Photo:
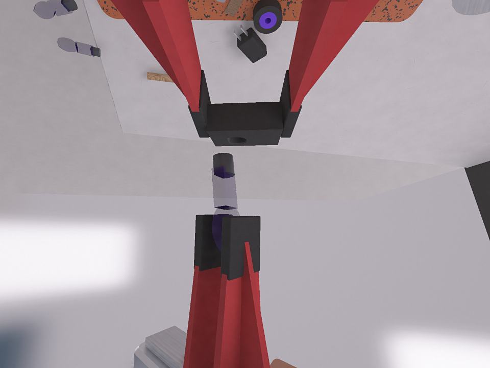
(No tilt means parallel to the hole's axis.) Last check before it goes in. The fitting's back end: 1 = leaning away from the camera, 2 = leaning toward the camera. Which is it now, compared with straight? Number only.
2
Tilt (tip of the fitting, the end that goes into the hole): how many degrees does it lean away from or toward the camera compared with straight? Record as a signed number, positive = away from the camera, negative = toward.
7°
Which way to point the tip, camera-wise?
Toward the camera.
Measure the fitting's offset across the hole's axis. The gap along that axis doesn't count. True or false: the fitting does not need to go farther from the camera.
False
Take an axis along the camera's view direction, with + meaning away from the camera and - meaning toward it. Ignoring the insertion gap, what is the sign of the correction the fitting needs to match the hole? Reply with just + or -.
+
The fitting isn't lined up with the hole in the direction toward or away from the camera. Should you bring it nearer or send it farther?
Farther
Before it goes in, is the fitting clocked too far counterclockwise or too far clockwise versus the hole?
counterclockwise
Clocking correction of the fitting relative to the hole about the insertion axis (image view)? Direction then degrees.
CW 20 deg
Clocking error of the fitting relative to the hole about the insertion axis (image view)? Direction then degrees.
CCW 20 deg
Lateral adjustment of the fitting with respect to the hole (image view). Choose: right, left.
Right
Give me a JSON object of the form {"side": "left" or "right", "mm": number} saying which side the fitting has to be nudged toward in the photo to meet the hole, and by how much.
{"side": "right", "mm": 8}
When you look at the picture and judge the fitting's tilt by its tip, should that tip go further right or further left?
The tip should go further right.
